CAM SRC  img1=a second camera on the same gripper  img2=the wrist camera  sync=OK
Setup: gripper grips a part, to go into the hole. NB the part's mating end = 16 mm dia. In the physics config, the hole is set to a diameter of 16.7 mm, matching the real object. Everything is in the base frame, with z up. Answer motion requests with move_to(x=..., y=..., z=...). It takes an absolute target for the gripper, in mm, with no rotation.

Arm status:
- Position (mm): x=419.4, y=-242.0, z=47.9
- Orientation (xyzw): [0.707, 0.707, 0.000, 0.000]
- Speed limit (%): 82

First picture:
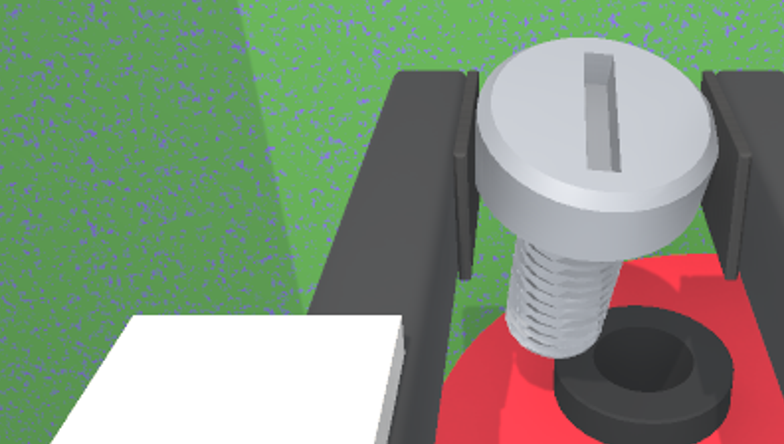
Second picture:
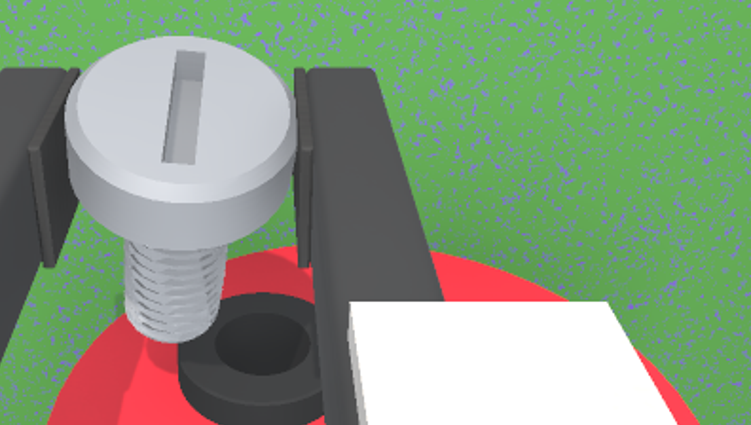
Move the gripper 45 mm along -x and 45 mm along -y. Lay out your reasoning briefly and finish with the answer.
Now at x=419.4, y=-242.0, z=47.9
Move by x=-45.0, y=-45.0, z=0.0
x: 419.4 - 45.0 = 374.4
y: -242.0 - 45.0 = -287.0
z: 47.9 + 0.0 = 47.9
Answer: move_to(x=374.4, y=-287.0, z=47.9)
